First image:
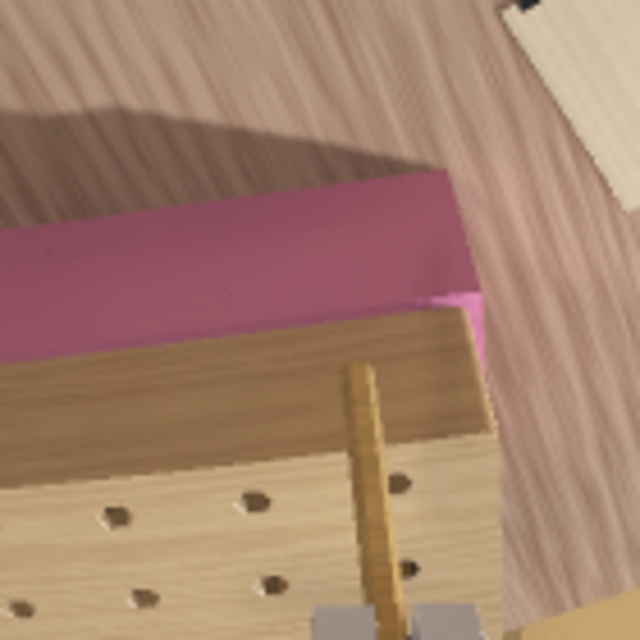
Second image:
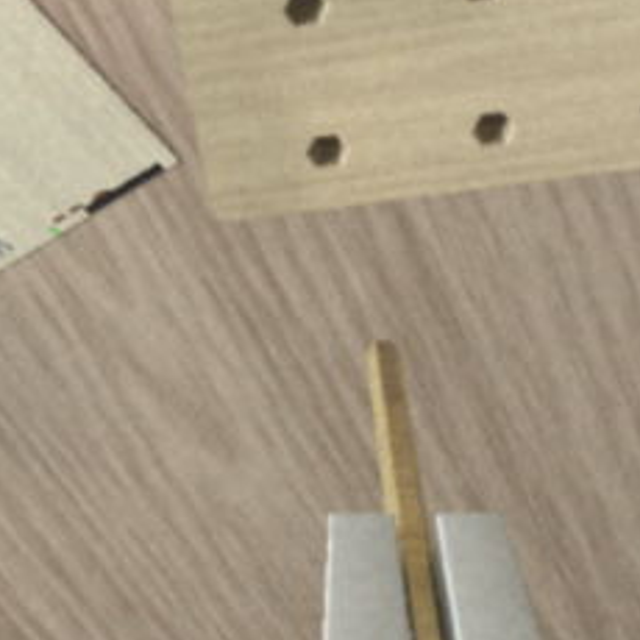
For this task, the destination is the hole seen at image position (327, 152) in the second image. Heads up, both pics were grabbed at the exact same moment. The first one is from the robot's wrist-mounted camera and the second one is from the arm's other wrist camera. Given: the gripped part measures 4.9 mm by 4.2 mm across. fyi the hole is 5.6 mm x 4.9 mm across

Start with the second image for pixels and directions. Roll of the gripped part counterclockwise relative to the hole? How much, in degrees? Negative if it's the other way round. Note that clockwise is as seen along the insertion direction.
-9
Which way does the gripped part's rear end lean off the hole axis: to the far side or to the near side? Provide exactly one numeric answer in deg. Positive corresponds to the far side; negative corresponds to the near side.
-7
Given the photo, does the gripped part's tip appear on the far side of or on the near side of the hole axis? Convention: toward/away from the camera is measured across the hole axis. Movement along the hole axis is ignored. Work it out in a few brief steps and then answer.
The second image: tip at (382, 352), hole at (327, 152)
The first image: tip at (356, 369), hole at (394, 485)
Let g be the gap along the axis, d the offset away from the second image's camera, and s the offset to the right in the second image
s ≈ 4.3 mm
In the second image it looks 29.8 mm out along the axis: 0.52 g + 0.85 d - 0.02 s = 29.8
In the first image it looks -17.0 mm out along the axis: 0.73 g - 0.68 d - 0.03 s = -17.0
Solving: g = 6.1 mm, d = 31.4 mm
Answer: Far side
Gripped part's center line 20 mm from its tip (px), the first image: (369, 483)
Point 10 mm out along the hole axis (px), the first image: (401, 532)
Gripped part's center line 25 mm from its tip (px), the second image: (398, 459)
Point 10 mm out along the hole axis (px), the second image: (331, 191)
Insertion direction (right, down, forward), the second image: [0.01, -0.49, 0.87]
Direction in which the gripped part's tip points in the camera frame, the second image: [0.02, -0.38, 0.93]
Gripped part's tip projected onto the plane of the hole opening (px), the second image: (379, 326)
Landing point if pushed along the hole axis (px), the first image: (352, 342)
